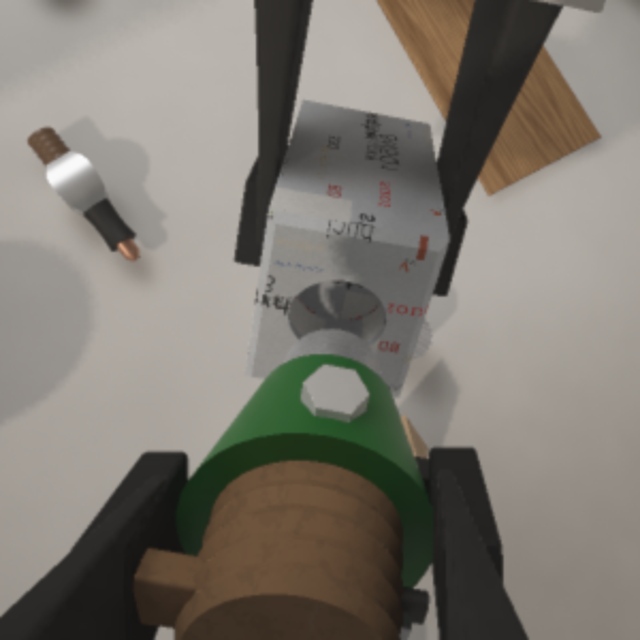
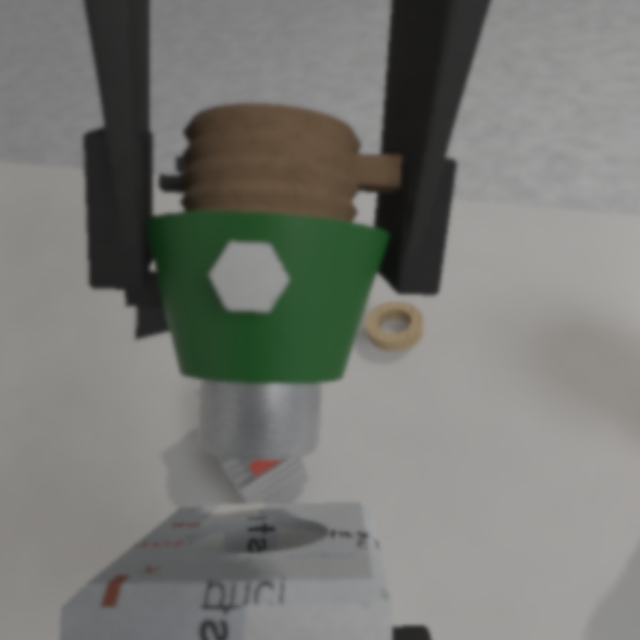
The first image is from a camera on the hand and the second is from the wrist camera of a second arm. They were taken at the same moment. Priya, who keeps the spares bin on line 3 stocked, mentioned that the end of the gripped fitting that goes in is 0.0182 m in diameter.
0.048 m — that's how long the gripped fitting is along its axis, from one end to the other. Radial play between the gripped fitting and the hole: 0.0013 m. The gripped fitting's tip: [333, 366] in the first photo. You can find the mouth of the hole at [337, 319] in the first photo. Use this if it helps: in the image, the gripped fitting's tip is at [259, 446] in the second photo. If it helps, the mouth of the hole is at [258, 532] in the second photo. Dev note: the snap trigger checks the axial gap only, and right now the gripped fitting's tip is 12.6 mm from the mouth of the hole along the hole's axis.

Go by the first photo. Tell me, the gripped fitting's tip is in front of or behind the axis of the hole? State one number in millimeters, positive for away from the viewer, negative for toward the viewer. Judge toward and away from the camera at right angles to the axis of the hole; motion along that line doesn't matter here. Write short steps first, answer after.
The first photo: leading end at [333, 366], hole at [337, 319]
The second photo: leading end at [259, 446], hole at [258, 532]
Let g be the gap along the axis, d the offset away from the first photo's camera, and s the offset to the right in the first photo
s ≈ 0.0 mm
In the first photo it looks 8.6 mm out along the axis: 0.69 g + 0.72 d = 8.6
In the second photo it looks 12.2 mm out along the axis: 0.97 g + 0.24 d + 0.01 s = 12.2
Solving: g = 12.6 mm, d = -0.1 mm
=> -0.1
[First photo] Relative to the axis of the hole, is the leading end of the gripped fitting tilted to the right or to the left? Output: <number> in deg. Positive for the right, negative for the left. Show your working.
Leading end at [333, 366]
30 mm back along its center line: [309, 515]
If it were straight, that would be at [317, 531]
The difference has a component of 9.4 px to the left
At about 6.94 px/mm, that's 9.4 / 6.94 = 1.4 mm
Its tail end leans asin(1.4 / 30) = 3° that way, so its leading end points to the right
=> 3
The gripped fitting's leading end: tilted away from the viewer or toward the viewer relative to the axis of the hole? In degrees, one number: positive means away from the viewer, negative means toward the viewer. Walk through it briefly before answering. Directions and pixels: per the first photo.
If it were straight, the gripped fitting would be seen about 48° from end-on
It's seen about 42° from end-on
Its tail end leans 48 - 42 = 6° toward the viewer, so its leading end points away from the viewer
=> 6
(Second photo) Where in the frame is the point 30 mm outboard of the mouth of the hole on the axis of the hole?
[259, 331]
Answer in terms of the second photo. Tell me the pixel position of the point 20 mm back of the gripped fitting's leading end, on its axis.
[265, 314]
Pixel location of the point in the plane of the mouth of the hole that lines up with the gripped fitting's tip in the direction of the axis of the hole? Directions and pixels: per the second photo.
[259, 533]
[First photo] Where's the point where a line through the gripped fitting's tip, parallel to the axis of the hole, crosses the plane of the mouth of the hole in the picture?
[337, 318]
